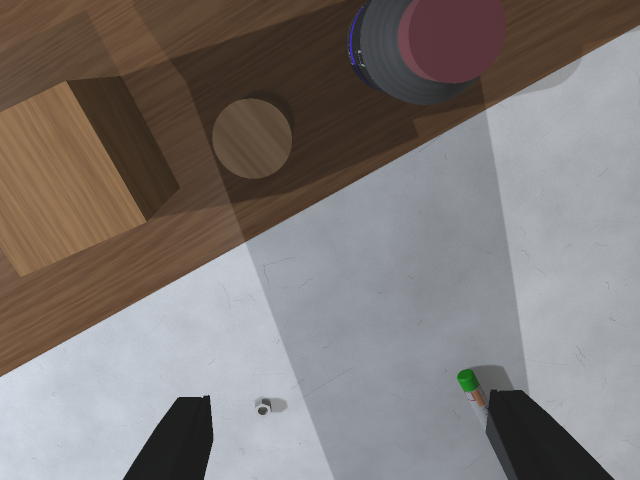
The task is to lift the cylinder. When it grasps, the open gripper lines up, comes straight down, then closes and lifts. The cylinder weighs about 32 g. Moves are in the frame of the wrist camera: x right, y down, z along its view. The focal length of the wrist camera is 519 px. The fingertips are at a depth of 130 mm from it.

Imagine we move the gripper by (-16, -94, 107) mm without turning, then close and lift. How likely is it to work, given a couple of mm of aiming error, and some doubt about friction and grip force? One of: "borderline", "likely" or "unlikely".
borderline

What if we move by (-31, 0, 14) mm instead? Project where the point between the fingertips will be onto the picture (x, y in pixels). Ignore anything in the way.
(235, 396)

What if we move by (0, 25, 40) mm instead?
(343, 450)
